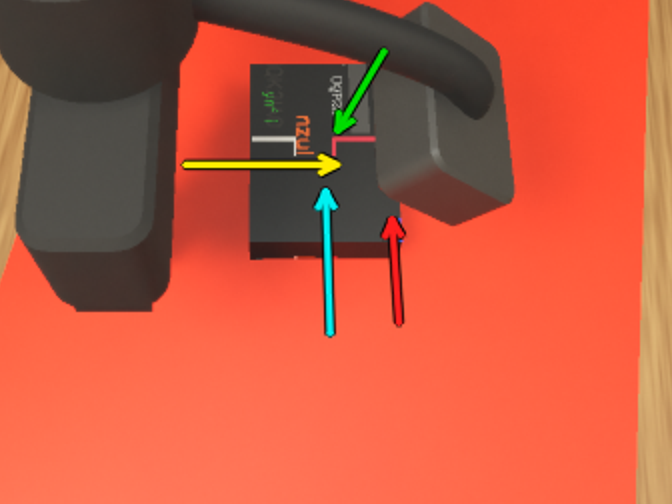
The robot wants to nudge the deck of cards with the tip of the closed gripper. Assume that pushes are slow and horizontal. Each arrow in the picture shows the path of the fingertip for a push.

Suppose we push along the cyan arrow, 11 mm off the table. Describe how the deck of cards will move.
It slides along with almost no turn.
